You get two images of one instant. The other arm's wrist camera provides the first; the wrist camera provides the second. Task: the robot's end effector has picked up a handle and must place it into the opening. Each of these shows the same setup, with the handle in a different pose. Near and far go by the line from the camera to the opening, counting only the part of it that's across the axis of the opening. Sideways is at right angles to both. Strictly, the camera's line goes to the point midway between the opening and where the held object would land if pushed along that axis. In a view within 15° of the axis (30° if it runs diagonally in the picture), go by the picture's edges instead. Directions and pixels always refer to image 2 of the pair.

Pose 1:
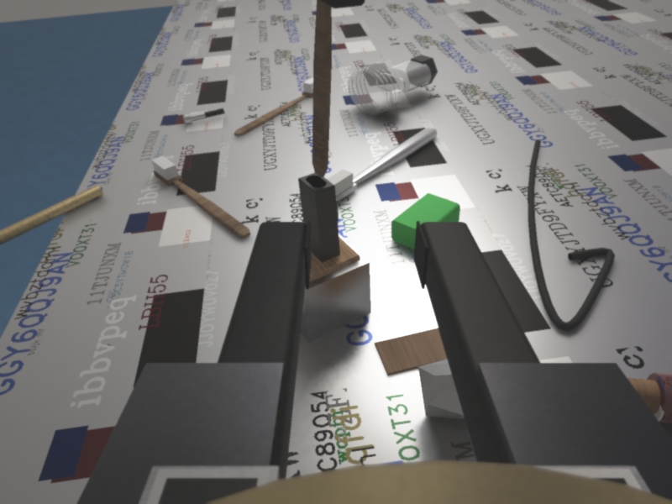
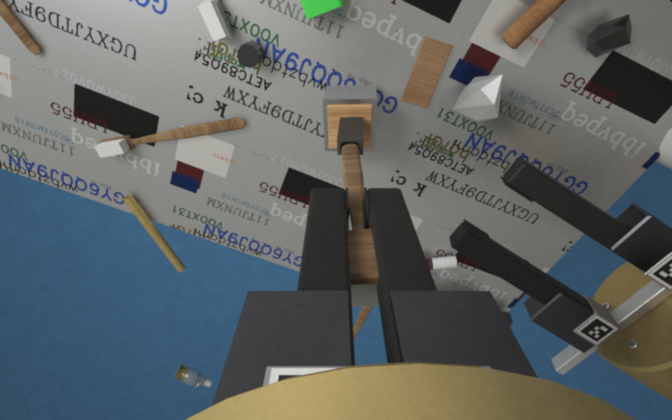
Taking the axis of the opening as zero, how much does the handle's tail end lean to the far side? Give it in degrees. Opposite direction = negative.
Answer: -5
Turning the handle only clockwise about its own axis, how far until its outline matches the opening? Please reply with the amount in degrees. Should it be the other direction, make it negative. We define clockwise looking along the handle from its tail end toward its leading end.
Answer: 3
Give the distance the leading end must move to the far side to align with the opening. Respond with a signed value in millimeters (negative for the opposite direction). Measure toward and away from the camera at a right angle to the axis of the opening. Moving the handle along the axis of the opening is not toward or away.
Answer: 2.1
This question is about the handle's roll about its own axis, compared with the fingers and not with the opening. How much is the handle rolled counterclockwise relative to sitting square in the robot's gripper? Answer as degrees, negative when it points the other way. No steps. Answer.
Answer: 4
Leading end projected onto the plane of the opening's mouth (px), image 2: [350, 143]

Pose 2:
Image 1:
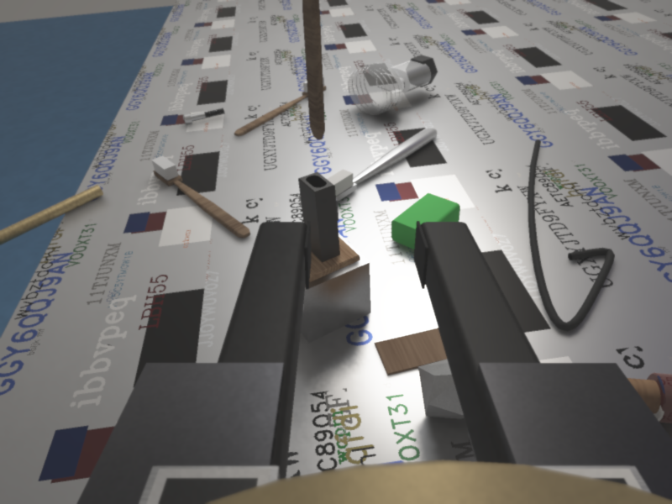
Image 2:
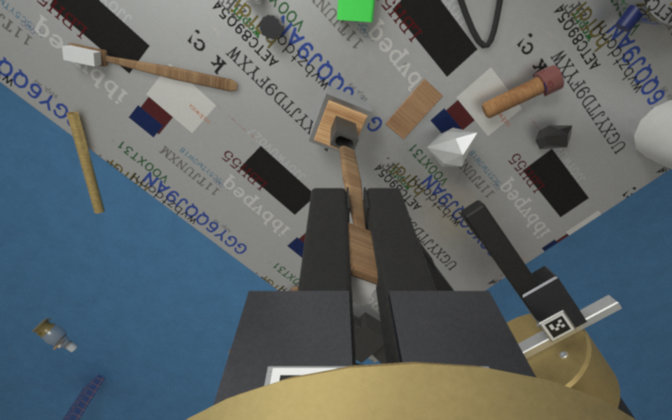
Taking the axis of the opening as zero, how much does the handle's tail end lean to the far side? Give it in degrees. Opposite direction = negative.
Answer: -2
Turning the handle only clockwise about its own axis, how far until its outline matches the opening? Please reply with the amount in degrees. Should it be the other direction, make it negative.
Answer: -3
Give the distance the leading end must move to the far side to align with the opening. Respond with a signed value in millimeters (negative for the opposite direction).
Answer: 2.5
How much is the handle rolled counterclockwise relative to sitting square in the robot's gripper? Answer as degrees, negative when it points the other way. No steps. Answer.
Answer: -25
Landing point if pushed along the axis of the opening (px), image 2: [346, 138]

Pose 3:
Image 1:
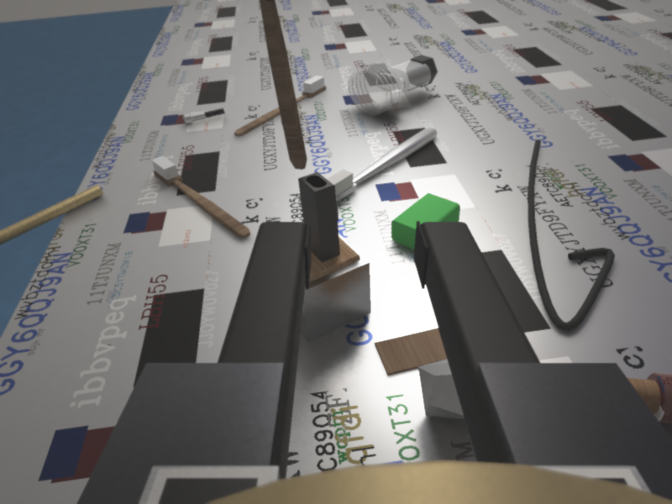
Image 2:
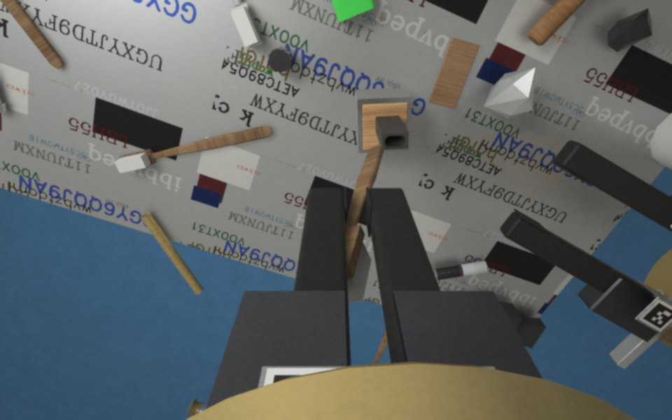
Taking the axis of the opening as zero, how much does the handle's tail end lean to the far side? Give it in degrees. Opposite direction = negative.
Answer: -5
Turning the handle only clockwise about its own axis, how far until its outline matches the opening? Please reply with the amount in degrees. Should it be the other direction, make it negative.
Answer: 22
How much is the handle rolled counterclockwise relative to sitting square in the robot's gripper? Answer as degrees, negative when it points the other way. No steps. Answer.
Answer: 24
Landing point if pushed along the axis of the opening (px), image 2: [376, 145]

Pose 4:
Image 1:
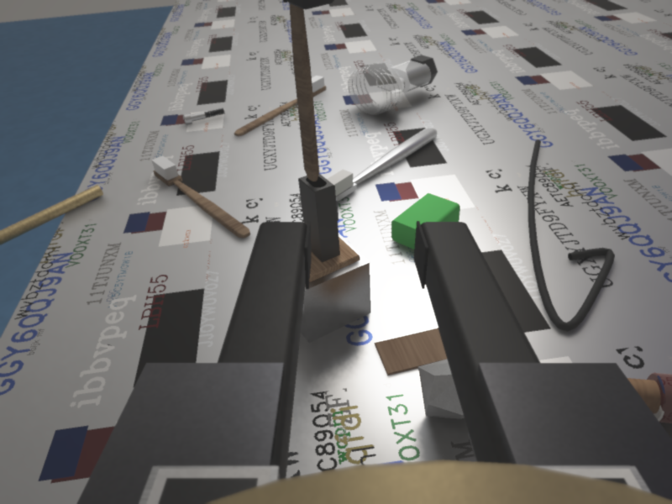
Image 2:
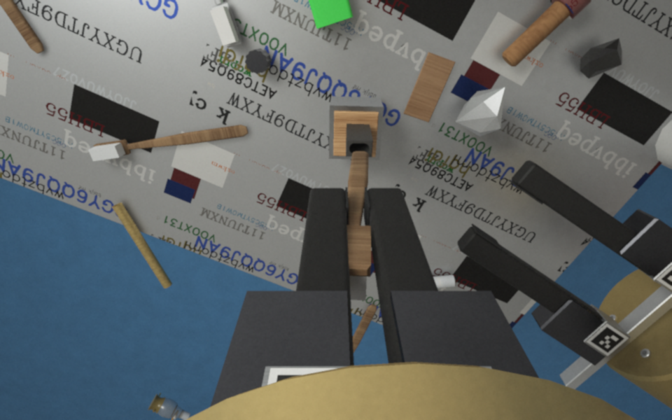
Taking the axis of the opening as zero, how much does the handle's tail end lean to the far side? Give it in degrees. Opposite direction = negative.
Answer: -3
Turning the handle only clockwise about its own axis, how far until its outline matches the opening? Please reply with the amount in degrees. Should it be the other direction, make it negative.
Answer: 1
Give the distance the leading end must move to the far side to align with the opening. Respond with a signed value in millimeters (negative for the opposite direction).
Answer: -2.0
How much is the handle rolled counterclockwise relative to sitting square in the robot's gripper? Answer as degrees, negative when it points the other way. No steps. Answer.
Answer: 0
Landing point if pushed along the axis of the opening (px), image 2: [360, 151]

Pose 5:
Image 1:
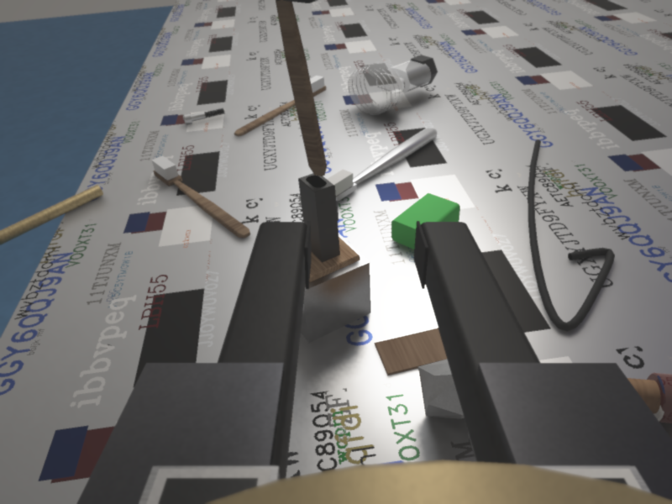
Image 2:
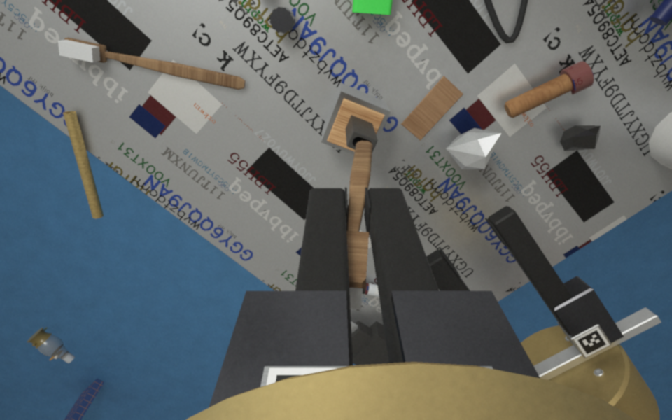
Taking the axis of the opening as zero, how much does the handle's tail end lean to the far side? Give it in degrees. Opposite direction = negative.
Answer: 0
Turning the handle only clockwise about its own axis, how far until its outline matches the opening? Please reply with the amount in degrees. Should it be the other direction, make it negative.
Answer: 21
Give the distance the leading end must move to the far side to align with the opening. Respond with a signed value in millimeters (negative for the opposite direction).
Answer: 1.1
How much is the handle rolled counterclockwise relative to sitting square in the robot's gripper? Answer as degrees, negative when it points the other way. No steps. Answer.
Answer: 0
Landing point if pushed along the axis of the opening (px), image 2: [364, 141]
